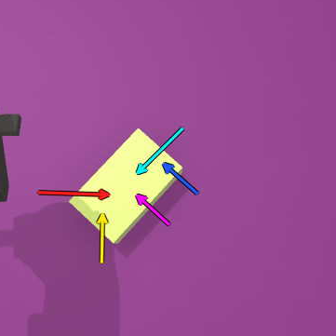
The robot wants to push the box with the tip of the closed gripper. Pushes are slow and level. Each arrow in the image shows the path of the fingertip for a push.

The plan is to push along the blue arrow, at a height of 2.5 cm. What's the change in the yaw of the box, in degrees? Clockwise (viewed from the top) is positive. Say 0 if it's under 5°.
-22
